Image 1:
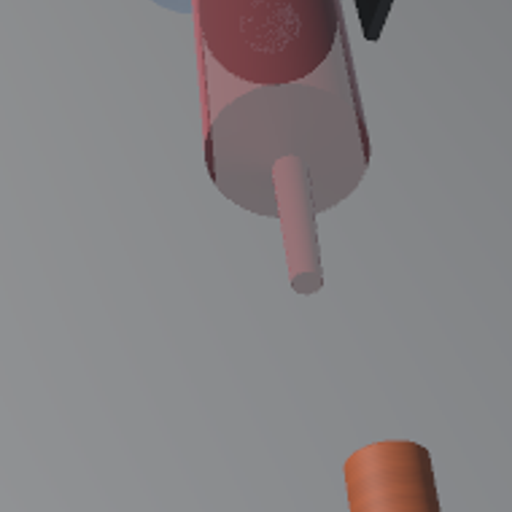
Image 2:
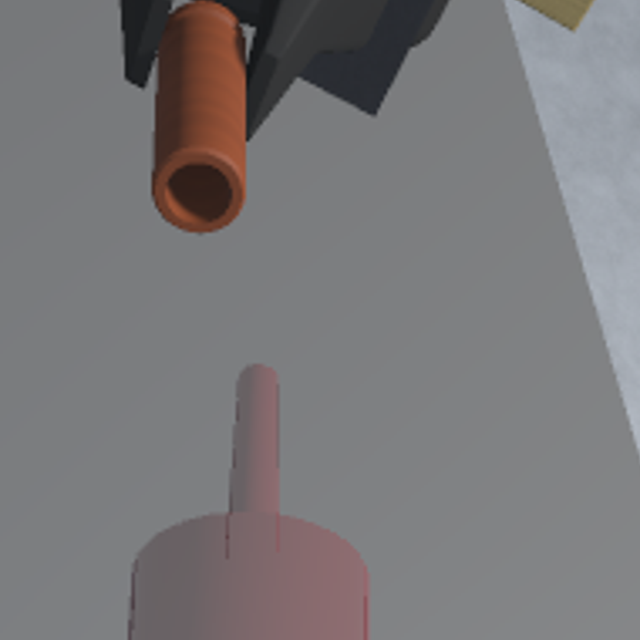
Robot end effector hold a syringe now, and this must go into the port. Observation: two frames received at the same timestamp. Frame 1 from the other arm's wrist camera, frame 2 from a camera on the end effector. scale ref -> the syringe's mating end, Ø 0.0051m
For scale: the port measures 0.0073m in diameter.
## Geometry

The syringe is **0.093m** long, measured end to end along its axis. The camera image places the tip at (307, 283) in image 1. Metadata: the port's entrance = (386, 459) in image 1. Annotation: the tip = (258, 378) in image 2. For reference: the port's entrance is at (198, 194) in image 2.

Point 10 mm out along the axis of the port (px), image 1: (374, 388)
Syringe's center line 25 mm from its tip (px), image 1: (287, 149)
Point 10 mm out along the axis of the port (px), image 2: (197, 261)
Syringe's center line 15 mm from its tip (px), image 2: (253, 505)
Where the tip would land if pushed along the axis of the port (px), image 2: (257, 200)
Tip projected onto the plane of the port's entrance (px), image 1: (332, 460)
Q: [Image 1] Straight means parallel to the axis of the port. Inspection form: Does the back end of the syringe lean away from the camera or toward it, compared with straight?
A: The back end leans 5° away from the camera.
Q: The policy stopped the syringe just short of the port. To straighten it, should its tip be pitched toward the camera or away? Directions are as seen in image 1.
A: Its tip should be pitched away from the camera.
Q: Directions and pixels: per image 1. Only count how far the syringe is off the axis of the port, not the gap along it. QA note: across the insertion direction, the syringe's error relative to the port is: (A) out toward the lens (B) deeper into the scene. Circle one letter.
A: A
